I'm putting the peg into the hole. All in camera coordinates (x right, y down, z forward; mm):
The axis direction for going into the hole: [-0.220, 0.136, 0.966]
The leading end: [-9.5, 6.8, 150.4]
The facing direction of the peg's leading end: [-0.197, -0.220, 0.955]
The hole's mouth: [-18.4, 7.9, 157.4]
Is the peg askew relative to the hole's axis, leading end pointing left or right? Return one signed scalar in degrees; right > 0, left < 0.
0.5
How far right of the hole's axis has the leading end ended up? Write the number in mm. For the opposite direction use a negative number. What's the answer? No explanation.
7
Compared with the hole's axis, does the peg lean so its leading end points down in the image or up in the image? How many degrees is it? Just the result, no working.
20.5° up
